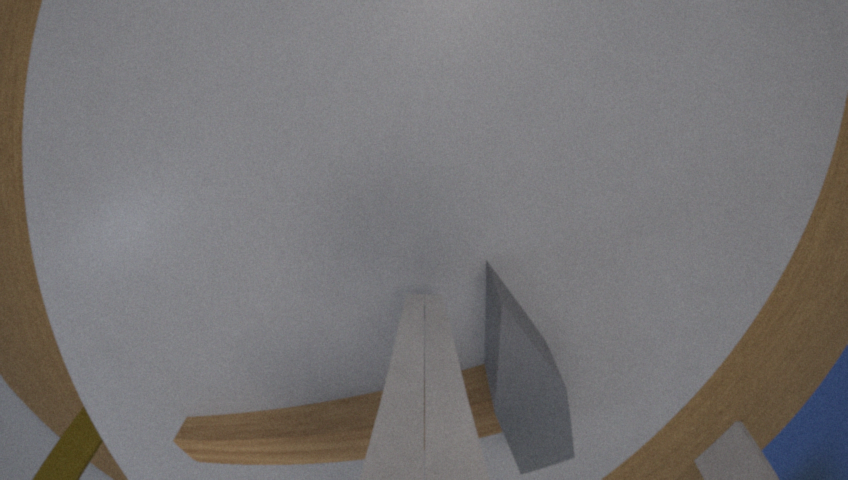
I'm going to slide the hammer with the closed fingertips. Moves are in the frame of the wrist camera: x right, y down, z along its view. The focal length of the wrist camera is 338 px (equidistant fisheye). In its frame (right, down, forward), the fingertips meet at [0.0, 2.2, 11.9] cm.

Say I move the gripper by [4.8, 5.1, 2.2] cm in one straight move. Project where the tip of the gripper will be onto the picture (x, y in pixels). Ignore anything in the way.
[528, 396]

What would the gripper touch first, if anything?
The hammer
